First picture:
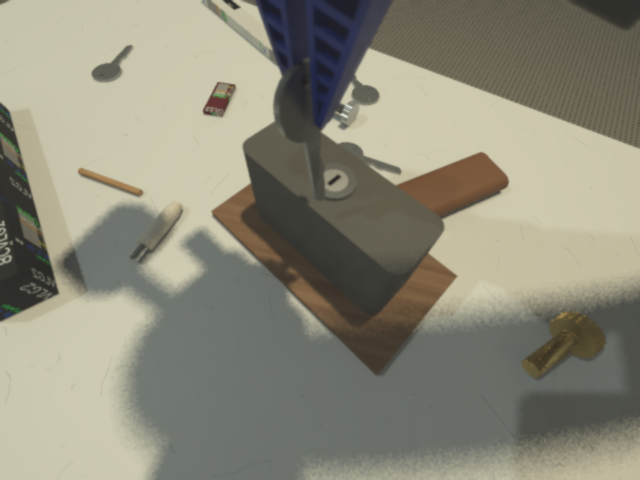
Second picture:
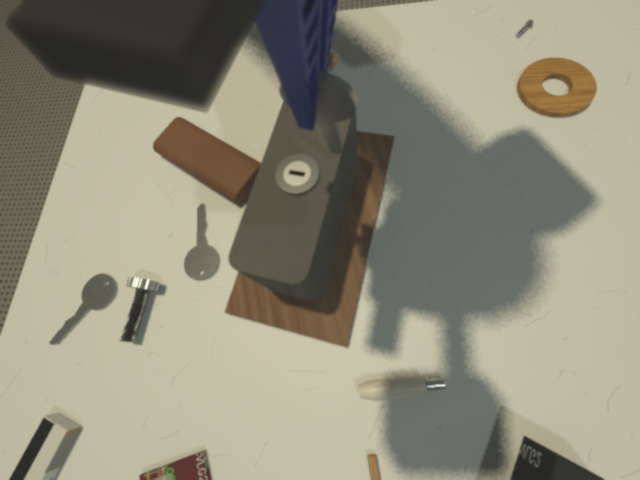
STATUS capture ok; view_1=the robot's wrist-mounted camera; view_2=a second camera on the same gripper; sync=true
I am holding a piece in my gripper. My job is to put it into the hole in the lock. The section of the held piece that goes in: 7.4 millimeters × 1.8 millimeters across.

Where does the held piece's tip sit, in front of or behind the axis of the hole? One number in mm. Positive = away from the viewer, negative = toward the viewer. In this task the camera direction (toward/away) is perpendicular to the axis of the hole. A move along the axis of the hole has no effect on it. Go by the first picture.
-19

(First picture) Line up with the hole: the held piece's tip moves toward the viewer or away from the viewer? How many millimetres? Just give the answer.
19 mm away

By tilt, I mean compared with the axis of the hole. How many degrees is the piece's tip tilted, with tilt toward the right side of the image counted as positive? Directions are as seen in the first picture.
9°

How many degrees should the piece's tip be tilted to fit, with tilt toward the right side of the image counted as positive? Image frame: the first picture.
-9°

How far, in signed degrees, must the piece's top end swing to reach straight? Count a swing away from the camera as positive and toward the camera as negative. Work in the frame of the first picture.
-6°

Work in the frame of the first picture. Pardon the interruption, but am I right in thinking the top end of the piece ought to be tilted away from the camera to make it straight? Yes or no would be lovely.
No

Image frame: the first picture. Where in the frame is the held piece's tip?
(321, 198)

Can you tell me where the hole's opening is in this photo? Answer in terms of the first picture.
(334, 180)

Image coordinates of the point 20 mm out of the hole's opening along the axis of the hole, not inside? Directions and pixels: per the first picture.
(337, 149)

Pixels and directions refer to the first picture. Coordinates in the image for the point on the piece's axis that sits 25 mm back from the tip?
(314, 151)

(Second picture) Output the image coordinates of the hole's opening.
(296, 173)

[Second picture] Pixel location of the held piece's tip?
(335, 151)

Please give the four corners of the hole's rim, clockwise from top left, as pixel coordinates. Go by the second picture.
(289, 169), (305, 172), (304, 176), (288, 174)

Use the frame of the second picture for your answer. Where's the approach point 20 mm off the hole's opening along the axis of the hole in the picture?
(287, 149)

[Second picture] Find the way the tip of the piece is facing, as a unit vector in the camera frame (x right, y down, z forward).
[0.17, 0.14, 0.98]

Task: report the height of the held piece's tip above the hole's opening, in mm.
10

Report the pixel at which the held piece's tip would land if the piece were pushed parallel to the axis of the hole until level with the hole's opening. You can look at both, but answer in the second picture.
(337, 164)

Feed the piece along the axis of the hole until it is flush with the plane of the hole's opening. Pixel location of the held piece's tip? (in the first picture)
(320, 212)

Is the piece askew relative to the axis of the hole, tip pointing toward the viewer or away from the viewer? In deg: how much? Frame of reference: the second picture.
10 degrees away

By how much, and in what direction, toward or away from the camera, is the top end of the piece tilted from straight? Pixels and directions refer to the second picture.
10° toward the camera
